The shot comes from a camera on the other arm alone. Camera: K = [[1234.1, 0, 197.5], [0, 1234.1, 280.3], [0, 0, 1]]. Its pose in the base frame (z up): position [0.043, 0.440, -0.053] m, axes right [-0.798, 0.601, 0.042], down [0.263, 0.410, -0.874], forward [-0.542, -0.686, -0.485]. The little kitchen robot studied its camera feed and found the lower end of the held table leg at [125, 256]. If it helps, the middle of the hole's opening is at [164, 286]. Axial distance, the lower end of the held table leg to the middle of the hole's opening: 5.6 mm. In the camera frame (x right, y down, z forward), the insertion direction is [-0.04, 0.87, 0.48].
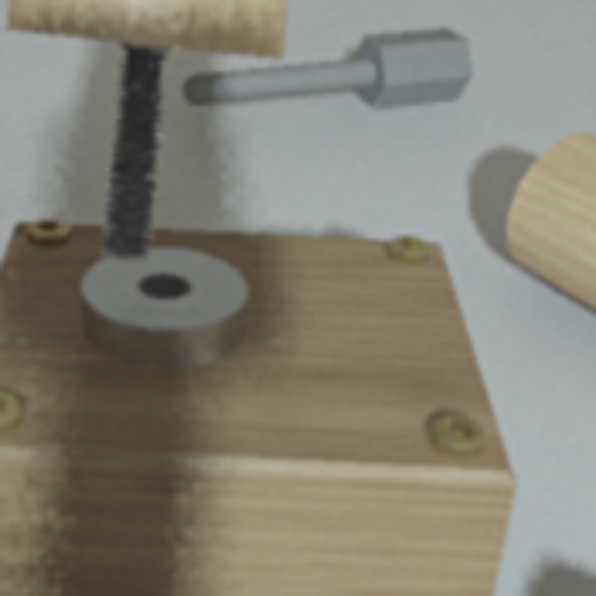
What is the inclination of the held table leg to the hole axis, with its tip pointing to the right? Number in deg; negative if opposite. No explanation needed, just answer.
-4
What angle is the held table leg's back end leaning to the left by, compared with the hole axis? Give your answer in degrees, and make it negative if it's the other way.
-4
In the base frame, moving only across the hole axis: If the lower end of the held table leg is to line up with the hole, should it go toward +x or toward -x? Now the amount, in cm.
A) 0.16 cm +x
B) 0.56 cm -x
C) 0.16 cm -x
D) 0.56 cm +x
B
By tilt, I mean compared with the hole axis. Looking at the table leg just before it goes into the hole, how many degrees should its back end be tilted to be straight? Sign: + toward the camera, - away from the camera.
+18°
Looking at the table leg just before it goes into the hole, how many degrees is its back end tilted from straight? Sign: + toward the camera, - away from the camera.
-18°
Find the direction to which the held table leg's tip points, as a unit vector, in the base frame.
[0.24, 0.21, -0.95]
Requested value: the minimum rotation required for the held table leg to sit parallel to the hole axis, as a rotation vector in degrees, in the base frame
[-12, 14, 0]
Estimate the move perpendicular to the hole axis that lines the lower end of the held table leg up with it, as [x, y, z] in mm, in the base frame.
[-5.6, 0.2, 0.0]
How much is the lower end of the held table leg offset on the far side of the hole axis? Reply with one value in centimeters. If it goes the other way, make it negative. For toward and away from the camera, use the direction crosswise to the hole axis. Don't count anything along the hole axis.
-0.31
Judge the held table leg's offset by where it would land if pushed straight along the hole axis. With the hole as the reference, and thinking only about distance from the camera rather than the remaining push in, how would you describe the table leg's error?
Closer to the camera than the target
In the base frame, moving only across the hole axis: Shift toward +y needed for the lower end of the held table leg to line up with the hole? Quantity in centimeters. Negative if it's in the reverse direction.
0.02
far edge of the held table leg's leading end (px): [125, 251]
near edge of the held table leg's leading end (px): [125, 260]
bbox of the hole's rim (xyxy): [137, 273, 192, 300]
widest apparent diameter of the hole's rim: 55 px
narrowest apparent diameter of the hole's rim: 27 px
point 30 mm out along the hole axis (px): [172, 42]
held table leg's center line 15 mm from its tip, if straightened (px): [127, 133]
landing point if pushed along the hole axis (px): [124, 298]
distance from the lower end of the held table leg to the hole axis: 0.56 cm
